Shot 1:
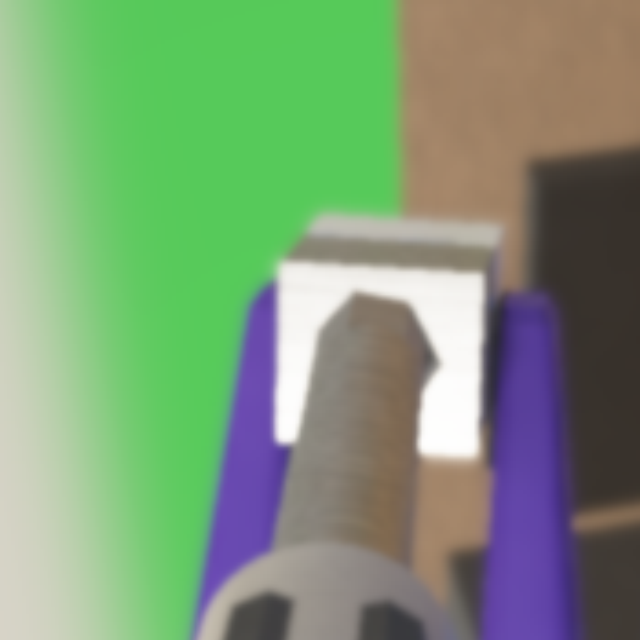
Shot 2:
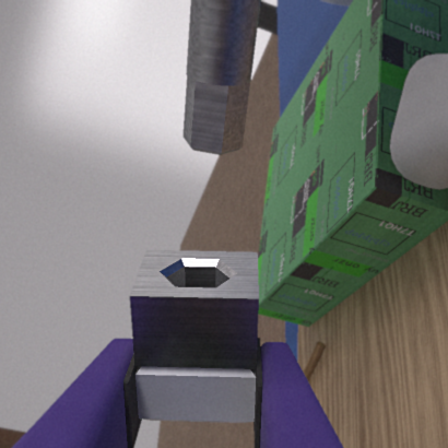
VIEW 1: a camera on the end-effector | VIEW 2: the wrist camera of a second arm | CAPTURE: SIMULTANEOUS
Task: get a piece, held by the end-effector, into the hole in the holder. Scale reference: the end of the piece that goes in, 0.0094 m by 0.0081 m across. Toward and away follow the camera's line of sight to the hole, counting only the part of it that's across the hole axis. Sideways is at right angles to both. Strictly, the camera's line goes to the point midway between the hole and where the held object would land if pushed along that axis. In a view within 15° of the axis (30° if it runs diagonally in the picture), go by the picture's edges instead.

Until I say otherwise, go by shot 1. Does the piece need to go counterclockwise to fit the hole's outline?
Yes

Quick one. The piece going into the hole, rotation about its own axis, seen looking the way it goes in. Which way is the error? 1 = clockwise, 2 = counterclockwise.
1

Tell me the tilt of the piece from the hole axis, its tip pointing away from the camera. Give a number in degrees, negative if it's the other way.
-2

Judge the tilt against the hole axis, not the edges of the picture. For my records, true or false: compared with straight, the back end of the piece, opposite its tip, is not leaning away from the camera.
False

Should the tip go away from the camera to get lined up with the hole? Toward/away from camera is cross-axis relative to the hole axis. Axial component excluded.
yes

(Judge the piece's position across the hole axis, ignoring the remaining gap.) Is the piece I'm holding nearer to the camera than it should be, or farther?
It's nearer than it should be.

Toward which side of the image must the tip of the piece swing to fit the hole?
Right

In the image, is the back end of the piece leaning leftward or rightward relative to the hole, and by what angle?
Rightward, 7°
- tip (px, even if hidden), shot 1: x=372, y=338
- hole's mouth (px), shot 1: x=378, y=359
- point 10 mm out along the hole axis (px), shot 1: x=362, y=389
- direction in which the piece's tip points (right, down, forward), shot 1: [0.02, -0.47, 0.88]
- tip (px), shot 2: x=212, y=145
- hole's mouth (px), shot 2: x=198, y=272
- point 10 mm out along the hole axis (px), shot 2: x=197, y=211
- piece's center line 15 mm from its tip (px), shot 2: x=222, y=39
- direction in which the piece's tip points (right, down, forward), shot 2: [-0.10, 0.82, 0.57]
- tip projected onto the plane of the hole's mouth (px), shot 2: x=212, y=255
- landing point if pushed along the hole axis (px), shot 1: x=400, y=288
